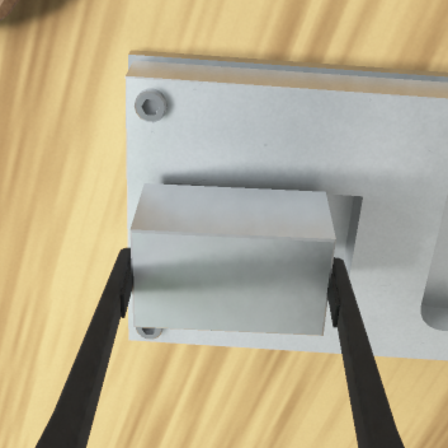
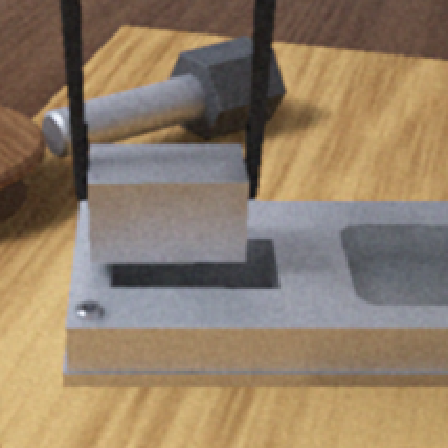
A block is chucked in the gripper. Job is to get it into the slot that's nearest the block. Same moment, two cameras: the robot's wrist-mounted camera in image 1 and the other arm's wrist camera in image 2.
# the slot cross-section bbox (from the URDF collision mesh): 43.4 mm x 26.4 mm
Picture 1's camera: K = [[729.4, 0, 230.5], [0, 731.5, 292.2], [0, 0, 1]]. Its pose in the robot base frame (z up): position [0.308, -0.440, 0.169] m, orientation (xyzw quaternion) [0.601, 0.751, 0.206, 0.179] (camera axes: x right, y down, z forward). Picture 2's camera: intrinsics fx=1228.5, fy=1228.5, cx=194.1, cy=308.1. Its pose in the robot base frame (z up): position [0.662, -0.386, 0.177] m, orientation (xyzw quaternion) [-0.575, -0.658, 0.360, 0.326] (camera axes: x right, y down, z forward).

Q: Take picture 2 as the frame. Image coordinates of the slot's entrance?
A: x=193, y=262

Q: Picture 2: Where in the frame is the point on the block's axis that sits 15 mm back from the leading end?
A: x=167, y=191

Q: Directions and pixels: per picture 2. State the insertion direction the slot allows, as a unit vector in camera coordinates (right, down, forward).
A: [-0.02, 0.85, 0.53]

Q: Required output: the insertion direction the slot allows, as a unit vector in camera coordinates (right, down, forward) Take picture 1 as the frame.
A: [0.02, -0.52, 0.85]

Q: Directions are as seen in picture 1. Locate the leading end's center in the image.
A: x=232, y=233

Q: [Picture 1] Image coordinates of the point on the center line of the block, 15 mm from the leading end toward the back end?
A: x=231, y=265

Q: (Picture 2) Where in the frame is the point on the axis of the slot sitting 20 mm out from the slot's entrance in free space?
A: x=195, y=193

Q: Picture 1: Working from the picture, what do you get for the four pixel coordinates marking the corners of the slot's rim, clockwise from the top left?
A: x=170, y=183, x=363, y=196, x=346, y=295, x=168, y=284

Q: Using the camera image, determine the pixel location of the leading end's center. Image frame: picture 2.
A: x=166, y=242

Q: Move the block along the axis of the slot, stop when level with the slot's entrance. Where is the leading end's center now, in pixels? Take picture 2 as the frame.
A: x=166, y=255

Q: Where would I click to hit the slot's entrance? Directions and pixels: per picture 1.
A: x=262, y=241

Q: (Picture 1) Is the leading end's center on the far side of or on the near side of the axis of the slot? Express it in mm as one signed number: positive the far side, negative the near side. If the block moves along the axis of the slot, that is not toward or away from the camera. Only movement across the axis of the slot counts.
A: -4

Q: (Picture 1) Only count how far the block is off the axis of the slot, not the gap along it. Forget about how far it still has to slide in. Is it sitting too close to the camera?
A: Yes

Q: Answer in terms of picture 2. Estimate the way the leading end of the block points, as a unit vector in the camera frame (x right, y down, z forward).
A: [-0.02, 0.85, 0.53]

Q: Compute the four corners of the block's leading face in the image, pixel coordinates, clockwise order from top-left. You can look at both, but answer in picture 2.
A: x=94, y=223, x=237, y=222, x=243, y=262, x=92, y=263

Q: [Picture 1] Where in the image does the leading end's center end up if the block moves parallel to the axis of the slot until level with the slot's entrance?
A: x=233, y=225

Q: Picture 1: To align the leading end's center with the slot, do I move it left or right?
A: Right

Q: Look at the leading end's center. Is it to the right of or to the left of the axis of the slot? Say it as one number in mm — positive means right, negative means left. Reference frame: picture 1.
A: -7

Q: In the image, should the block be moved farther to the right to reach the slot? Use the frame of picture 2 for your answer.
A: Yes

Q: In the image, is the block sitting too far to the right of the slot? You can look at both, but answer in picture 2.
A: No
